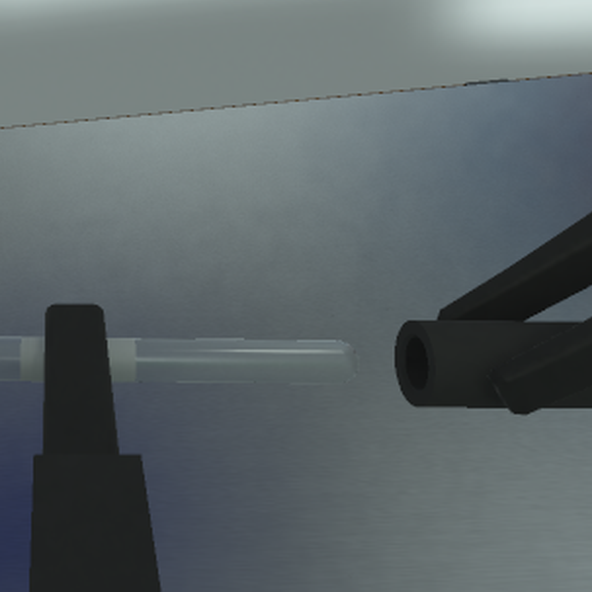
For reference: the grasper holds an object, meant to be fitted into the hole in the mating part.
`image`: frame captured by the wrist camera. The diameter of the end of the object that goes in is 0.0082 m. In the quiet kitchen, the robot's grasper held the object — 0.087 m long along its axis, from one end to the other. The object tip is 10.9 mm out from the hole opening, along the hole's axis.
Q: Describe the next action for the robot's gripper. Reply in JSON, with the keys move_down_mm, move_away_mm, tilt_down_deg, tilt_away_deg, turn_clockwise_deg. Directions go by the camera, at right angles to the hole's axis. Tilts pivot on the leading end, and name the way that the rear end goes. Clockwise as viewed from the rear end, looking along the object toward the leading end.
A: {"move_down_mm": 0.1, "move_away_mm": -0.2, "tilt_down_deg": 0, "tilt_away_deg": 0, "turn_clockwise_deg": 0}
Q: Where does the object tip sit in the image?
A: x=357, y=362
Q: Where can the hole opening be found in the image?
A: x=413, y=363
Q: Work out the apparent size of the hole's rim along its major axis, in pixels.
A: 53 px
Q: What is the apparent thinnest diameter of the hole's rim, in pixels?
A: 24 px
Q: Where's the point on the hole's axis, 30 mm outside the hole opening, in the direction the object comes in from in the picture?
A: x=258, y=362
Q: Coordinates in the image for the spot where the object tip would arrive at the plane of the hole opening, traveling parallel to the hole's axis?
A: x=413, y=362
